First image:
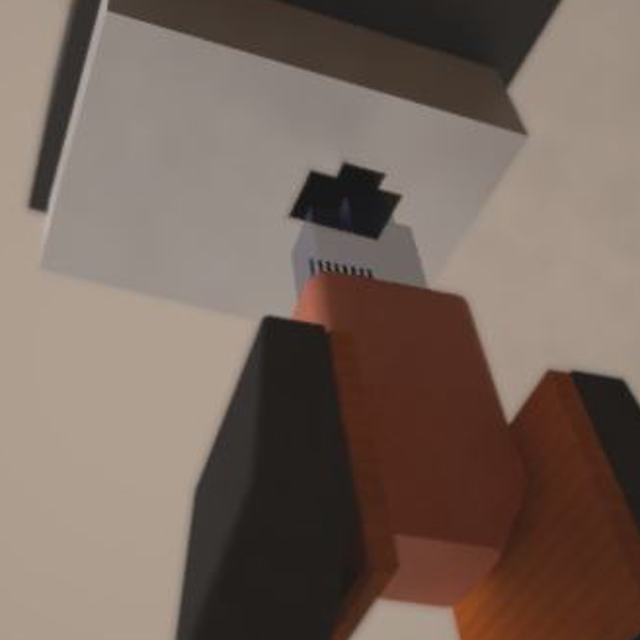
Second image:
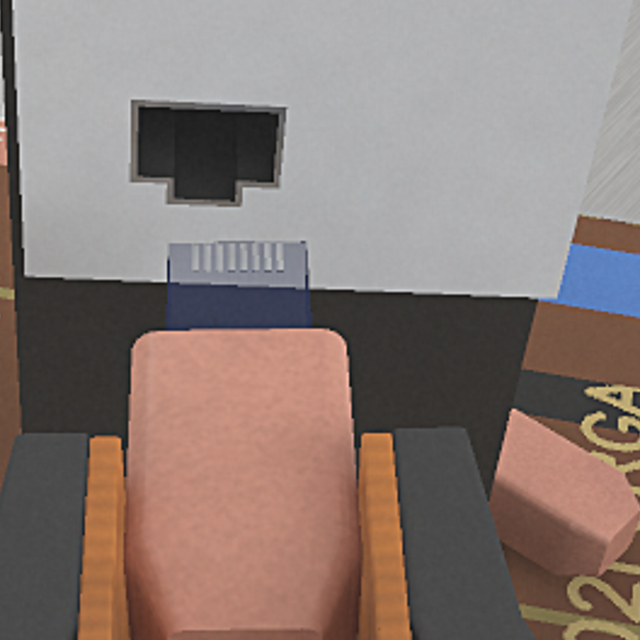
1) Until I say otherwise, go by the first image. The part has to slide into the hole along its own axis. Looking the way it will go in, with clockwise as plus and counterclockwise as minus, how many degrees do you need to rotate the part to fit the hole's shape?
+4°
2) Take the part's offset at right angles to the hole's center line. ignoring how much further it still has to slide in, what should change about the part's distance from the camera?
make it farther
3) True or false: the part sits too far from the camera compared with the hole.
False
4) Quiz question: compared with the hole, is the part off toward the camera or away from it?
Toward it
